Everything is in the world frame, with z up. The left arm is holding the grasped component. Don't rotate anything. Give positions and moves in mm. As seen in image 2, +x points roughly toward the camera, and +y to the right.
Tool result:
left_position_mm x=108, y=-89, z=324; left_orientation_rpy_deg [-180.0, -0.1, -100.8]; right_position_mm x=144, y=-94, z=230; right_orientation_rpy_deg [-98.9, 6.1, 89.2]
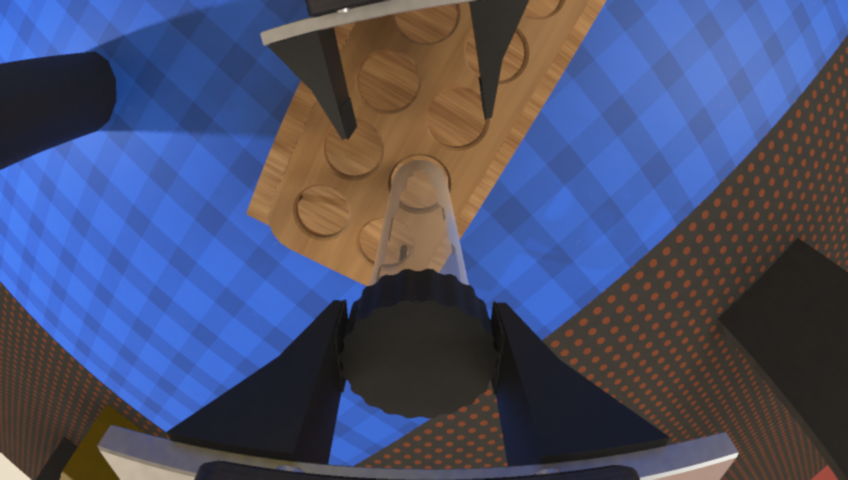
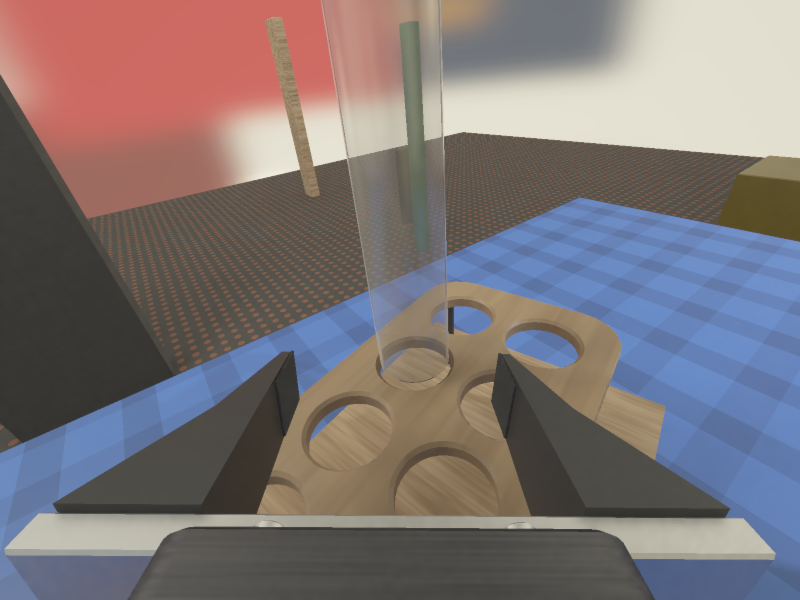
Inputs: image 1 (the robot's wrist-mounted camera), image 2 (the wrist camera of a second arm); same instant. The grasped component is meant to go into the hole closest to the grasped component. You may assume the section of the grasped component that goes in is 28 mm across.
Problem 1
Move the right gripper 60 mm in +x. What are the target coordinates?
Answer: x=204, y=-94, z=230
